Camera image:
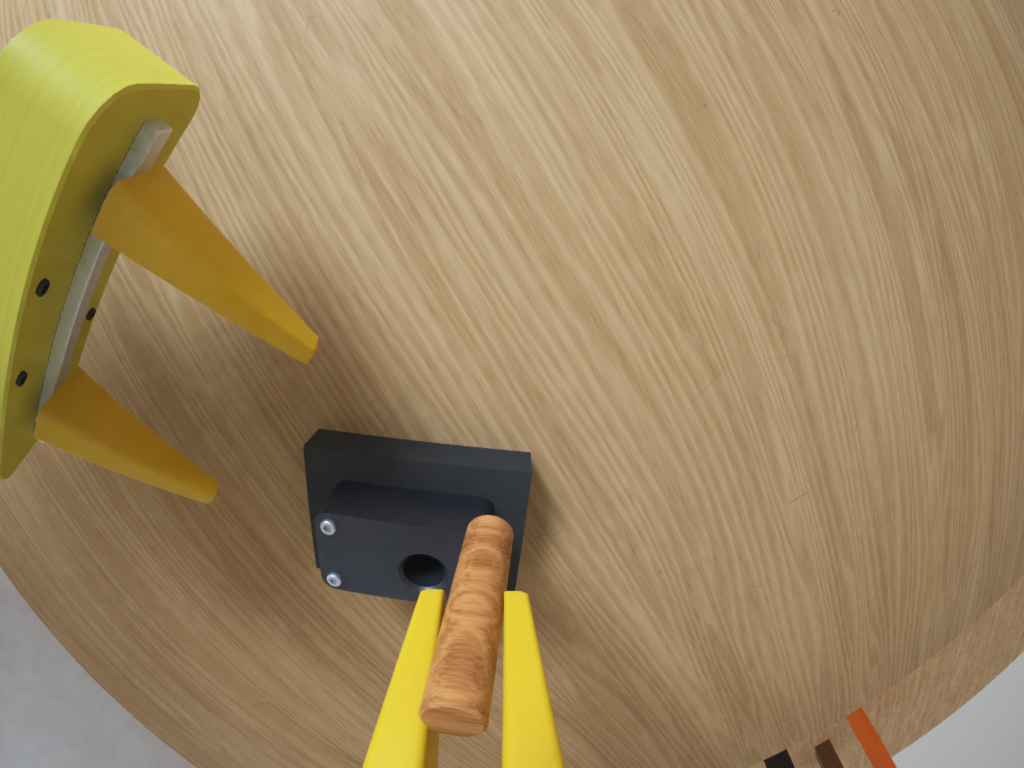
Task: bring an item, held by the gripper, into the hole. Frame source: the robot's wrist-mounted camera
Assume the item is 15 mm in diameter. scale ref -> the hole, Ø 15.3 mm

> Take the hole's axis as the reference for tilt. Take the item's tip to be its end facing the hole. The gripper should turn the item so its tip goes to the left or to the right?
So the tip goes to the left.
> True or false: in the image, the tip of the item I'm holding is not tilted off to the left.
True
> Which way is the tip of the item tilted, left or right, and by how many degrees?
Right, 4.1 degrees
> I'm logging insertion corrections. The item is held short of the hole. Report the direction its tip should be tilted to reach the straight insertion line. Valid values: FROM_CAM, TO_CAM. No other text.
FROM_CAM
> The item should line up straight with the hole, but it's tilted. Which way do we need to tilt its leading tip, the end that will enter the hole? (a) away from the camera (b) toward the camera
a
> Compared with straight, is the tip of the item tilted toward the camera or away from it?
The tip is tilted 2.7° toward the camera.
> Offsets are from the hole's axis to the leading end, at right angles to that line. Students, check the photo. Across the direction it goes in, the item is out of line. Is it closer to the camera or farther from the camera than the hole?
Closer
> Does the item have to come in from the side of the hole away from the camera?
No
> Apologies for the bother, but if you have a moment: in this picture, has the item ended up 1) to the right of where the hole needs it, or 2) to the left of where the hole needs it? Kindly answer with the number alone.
1
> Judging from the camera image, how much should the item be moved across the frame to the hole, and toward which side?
19.9 mm toward the left
